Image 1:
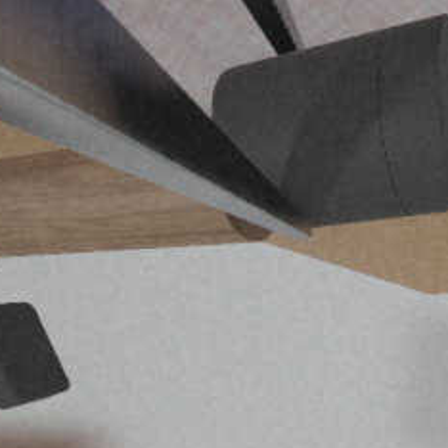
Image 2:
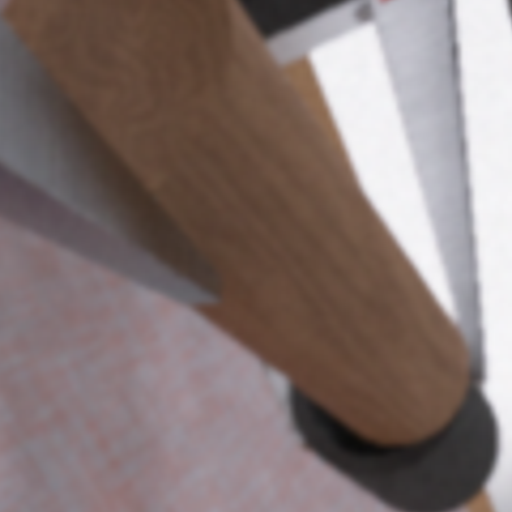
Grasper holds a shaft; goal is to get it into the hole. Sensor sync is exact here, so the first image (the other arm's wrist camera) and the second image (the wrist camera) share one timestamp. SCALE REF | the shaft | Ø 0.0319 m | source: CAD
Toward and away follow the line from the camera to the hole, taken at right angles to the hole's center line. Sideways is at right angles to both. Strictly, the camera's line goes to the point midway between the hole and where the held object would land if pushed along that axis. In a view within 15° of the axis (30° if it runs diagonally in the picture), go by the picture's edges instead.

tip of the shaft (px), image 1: (249, 185)
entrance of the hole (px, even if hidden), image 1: (262, 155)
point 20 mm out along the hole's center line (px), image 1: (205, 165)
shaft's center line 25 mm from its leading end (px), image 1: (180, 192)
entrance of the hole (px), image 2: (374, 384)
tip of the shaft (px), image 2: (400, 372)
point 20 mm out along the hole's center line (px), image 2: (349, 356)
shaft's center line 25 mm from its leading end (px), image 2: (364, 335)
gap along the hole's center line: 5.4 mm
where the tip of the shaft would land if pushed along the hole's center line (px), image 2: (406, 379)
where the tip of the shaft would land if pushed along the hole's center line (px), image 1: (264, 183)
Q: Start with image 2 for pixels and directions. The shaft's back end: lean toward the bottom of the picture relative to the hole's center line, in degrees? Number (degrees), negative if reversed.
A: 1
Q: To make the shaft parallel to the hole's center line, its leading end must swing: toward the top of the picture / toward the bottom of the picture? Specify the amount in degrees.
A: 1° down
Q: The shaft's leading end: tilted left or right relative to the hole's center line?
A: right
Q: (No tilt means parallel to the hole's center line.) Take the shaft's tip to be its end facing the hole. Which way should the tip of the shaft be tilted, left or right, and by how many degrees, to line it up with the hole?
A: Left, 3 degrees
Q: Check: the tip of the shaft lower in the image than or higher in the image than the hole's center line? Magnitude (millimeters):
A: 0.6 mm higher
